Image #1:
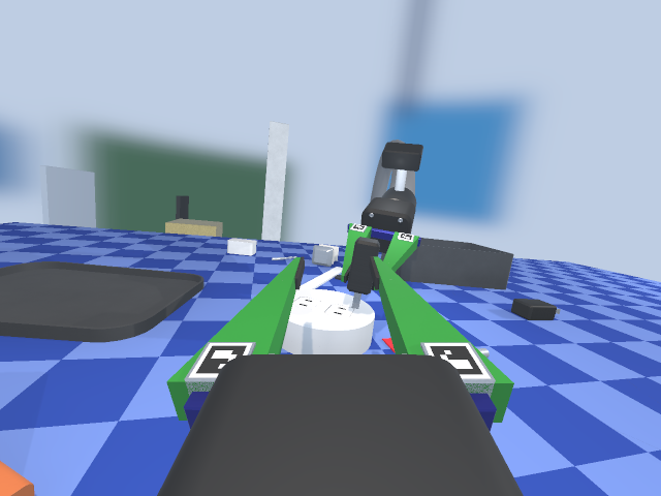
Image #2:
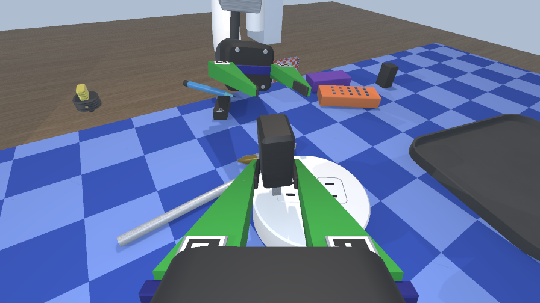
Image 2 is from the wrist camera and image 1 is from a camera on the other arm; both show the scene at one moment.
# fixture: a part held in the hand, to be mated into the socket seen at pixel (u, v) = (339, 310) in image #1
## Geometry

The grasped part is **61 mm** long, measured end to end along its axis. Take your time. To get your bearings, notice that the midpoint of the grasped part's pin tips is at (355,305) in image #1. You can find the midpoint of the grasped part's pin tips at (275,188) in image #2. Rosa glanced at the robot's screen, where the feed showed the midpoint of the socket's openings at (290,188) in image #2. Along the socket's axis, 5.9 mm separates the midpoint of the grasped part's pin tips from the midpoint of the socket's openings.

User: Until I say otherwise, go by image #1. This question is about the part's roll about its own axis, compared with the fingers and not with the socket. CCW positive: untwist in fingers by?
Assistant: -9°
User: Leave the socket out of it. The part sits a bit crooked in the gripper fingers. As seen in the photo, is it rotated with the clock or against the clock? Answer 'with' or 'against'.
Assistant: against
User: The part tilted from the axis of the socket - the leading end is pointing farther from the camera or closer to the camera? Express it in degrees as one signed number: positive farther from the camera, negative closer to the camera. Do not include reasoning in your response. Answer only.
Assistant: 1
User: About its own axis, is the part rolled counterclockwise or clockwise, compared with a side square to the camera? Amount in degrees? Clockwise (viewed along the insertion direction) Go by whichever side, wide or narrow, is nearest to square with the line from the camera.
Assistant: Hard to tell from this view: somewhere between 24° clockwise and 7° counterclockwise. A closer look or another angle would help.
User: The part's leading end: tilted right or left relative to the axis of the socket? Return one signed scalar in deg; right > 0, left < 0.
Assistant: -3
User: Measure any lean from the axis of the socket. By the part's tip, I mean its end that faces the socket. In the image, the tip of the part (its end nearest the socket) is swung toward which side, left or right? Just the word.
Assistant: left
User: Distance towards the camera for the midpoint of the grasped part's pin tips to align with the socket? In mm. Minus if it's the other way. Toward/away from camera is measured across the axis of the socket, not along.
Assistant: 2.8
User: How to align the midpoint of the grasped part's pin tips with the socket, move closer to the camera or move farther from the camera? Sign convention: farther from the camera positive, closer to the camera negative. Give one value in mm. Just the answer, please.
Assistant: -2.8
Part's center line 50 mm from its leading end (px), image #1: (366,252)
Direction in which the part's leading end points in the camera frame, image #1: [-0.16, 0.97, 0.18]
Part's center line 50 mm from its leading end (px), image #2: (274,138)
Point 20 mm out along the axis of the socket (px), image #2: (292,171)
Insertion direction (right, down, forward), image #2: [-0.03, 0.75, 0.66]
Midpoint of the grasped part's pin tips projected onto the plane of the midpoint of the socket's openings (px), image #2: (275,193)
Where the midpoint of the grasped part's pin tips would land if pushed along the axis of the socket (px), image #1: (354,311)
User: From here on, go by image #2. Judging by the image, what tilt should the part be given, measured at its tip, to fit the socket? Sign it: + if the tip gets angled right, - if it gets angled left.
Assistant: -3°
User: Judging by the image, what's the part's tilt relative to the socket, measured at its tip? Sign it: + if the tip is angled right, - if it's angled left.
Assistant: 3°
